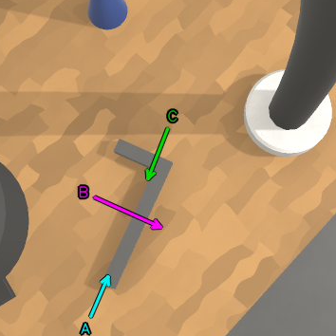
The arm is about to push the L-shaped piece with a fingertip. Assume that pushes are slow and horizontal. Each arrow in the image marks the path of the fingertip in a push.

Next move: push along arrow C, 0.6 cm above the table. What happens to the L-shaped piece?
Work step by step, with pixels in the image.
The push goes from (167, 128) to (148, 178).
In the image, it goes mostly down.
The center of mass is at (137, 205).
The push's line passes through the center of mass.
Pushing down, through the center of mass, slides it with almost no turn.
Answer: It slides along with almost no turn.
